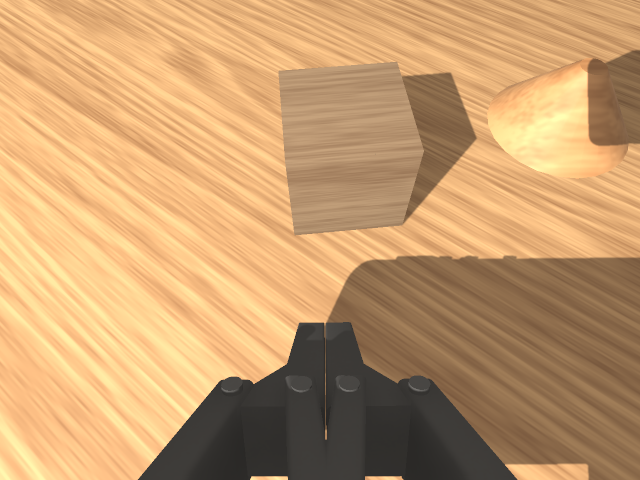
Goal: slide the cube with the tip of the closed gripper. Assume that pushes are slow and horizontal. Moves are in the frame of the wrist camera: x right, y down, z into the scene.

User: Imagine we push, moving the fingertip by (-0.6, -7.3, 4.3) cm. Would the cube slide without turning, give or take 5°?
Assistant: No.
